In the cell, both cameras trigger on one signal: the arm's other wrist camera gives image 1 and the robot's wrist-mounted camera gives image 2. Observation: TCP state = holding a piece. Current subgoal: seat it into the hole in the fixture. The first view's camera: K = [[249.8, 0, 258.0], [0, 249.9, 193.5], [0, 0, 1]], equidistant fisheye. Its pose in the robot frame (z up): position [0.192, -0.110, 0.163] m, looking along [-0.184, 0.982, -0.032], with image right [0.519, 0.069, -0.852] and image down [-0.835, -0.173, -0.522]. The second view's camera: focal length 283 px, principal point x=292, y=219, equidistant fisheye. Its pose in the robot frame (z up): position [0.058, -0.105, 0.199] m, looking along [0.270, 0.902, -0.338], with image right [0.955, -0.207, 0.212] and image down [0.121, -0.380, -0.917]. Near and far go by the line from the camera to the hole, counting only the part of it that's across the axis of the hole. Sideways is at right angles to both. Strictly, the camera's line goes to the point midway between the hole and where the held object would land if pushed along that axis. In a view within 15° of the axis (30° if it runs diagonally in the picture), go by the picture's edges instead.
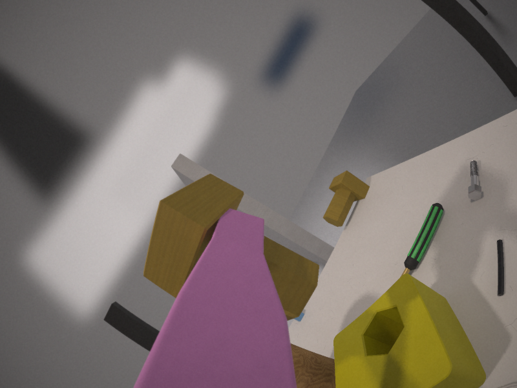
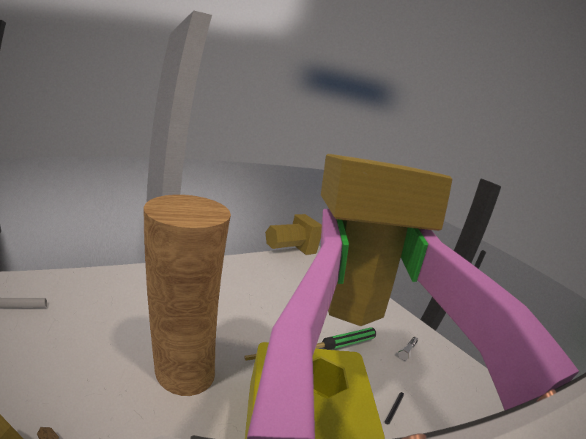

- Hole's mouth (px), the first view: x=381, y=331
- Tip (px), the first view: x=303, y=293
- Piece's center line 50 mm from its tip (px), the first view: x=221, y=249
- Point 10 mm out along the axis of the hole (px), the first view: x=370, y=326
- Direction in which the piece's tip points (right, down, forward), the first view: [0.87, 0.48, -0.09]
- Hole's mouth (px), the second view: x=323, y=376
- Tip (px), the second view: x=353, y=307
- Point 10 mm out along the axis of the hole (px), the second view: x=328, y=367
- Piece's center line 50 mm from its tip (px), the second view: x=372, y=221
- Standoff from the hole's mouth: 62 mm
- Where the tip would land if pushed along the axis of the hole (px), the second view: x=323, y=376
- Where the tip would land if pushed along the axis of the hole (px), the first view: x=381, y=331
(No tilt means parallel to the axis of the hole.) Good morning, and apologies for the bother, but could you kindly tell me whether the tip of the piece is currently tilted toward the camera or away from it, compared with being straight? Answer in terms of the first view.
Toward
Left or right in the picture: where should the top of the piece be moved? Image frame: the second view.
Right
